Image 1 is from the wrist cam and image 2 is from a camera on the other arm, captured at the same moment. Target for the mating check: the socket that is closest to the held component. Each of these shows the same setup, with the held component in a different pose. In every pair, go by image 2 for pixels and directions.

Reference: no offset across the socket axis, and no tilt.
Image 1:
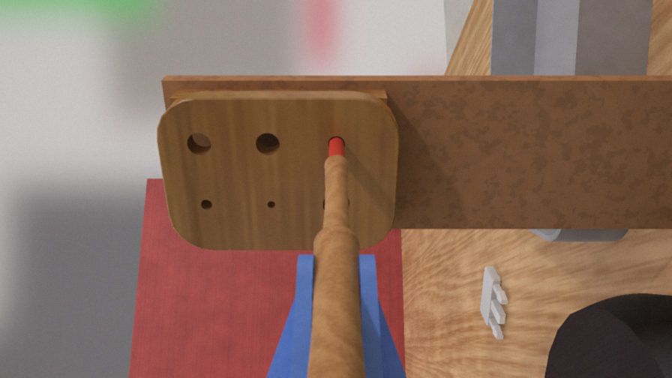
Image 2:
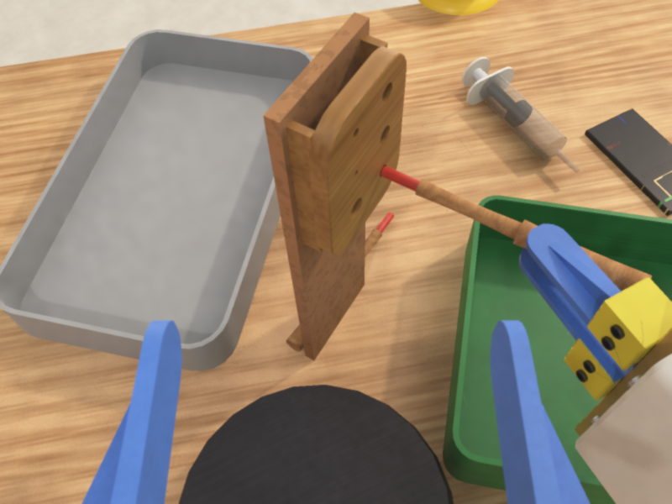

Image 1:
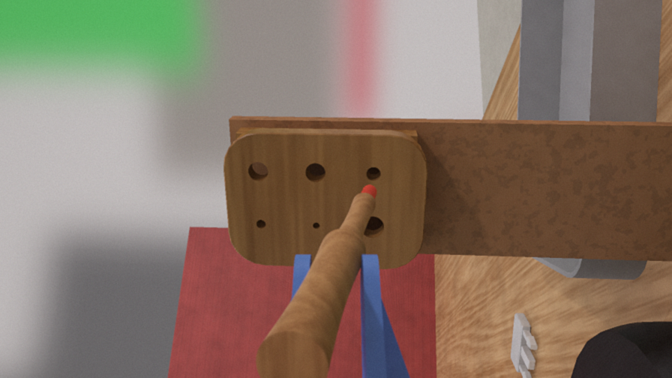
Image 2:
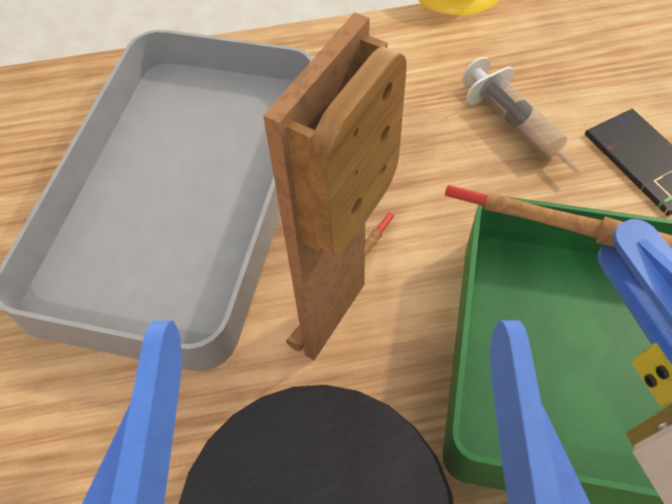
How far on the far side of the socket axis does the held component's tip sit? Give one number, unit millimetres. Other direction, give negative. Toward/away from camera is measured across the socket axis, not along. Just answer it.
0.8
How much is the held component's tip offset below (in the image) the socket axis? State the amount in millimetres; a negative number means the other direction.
-2.9
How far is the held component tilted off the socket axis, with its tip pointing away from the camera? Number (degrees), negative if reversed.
-1
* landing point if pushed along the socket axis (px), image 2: x=386, y=163
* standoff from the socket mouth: 24.3 mm
